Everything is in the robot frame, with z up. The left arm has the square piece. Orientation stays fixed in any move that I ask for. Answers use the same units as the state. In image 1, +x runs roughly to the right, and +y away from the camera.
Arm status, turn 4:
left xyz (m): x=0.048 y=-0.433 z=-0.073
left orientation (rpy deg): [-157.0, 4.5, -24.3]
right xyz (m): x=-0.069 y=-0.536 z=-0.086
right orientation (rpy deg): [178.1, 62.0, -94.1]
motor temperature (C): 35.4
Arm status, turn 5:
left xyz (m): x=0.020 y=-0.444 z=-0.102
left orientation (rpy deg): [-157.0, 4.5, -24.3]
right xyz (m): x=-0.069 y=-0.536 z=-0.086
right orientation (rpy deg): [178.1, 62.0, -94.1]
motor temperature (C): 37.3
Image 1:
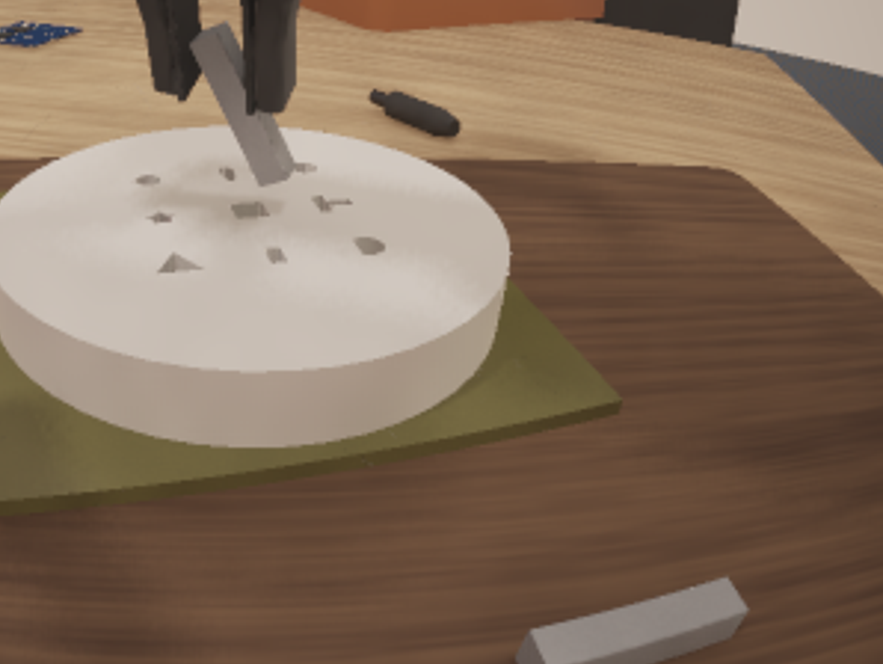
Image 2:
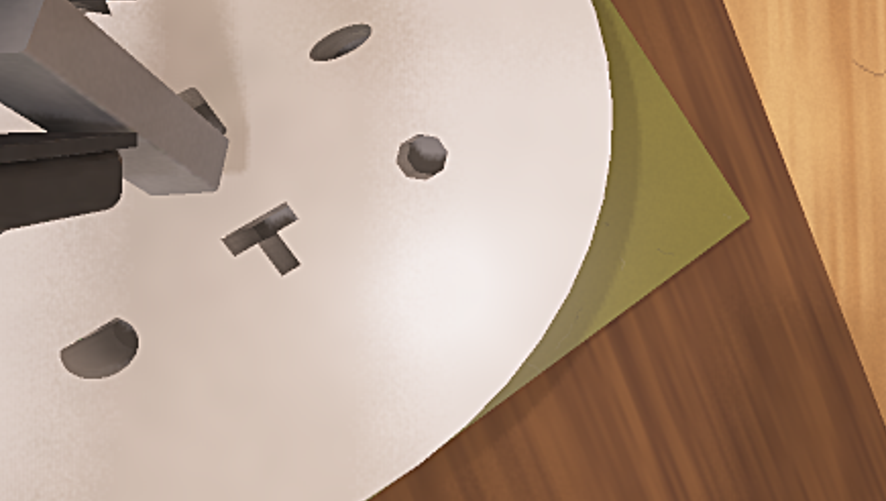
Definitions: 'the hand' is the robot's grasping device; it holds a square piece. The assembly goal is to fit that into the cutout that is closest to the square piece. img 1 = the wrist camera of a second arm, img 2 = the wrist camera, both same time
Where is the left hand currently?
x=0.020 y=-0.444 z=-0.102
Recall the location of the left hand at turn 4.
x=0.048 y=-0.433 z=-0.073
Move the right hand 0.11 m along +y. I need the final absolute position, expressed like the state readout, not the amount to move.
x=-0.069 y=-0.426 z=-0.086
